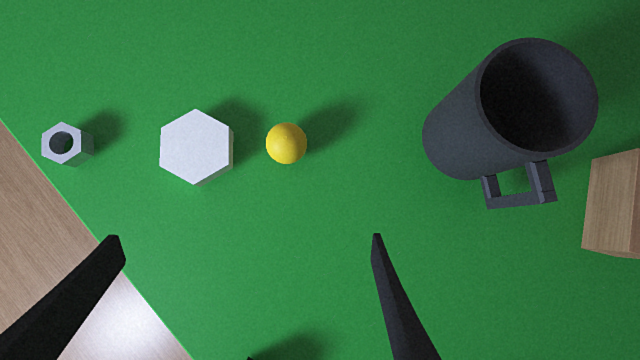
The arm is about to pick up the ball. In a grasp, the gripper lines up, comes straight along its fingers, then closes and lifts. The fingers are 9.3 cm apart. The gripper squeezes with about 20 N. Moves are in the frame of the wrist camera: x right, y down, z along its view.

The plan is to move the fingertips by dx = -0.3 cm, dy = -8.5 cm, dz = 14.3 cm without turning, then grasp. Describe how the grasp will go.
The fingers miss it, and close on air.

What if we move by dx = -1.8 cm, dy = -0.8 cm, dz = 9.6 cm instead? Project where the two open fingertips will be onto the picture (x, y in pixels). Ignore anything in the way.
(182, 205) and (322, 205)

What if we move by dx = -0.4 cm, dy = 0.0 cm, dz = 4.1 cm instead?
(164, 230) and (351, 229)

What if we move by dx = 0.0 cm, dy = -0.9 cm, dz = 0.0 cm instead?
(122, 223) and (371, 222)

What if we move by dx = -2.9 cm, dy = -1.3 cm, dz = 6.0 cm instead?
(135, 201) and (303, 201)

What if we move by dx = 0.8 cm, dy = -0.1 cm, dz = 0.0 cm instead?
(143, 244) and (392, 242)

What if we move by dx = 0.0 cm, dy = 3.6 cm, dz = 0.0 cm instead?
(122, 344) and (371, 340)

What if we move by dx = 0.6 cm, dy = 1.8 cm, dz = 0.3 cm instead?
(142, 295) and (386, 292)
